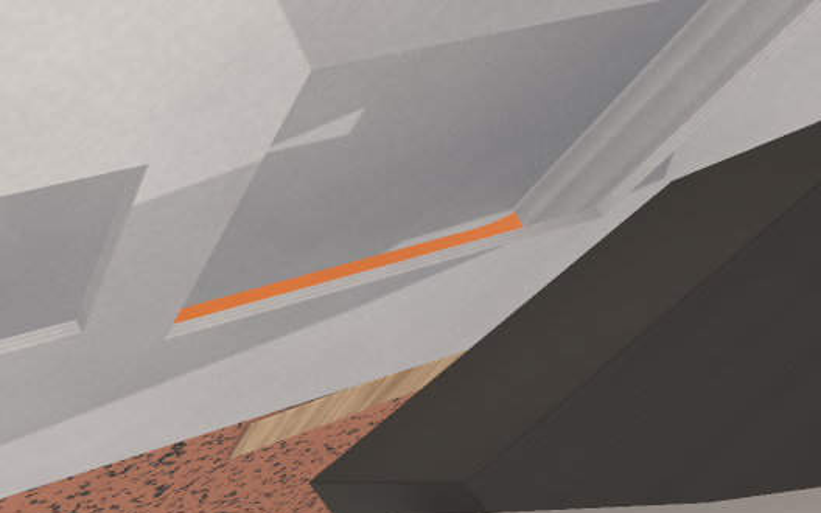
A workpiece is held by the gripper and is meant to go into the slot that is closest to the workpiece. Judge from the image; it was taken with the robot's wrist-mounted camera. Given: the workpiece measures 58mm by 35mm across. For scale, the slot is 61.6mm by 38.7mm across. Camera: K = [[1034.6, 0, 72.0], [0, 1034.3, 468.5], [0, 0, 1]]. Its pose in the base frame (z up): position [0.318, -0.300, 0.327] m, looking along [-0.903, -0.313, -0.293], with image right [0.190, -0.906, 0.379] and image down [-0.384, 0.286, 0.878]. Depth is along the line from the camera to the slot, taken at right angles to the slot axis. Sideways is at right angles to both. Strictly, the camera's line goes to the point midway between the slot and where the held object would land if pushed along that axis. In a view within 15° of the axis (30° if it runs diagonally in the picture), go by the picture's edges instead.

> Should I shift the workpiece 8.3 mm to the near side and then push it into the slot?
No. Swing the workpiece's tail end 3° left and 26° to the near side, pivoting on its leading end. Twist it 14° clockwise, as seen from its tail end. Then make that move, and push it straight in.
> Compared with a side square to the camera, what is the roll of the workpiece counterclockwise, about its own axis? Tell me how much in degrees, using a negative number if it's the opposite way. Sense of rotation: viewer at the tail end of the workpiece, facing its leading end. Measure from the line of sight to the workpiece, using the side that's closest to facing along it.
-33
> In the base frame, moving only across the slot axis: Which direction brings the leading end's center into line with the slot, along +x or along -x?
+x
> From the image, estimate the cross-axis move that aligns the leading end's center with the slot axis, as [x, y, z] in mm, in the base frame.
[5.3, 6.4, 0.0]
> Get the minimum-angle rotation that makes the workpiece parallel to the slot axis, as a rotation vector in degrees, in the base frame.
[-21, 15, 0]
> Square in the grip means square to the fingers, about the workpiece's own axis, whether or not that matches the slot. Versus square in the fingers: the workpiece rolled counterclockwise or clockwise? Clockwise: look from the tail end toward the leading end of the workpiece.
Counterclockwise
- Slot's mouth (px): [496, 163]
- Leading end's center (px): [589, 301]
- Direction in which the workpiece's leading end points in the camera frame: [-0.62, -0.78, -0.08]
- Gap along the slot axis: 14.6 mm
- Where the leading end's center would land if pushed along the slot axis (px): [515, 184]
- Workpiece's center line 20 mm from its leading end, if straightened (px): [701, 478]
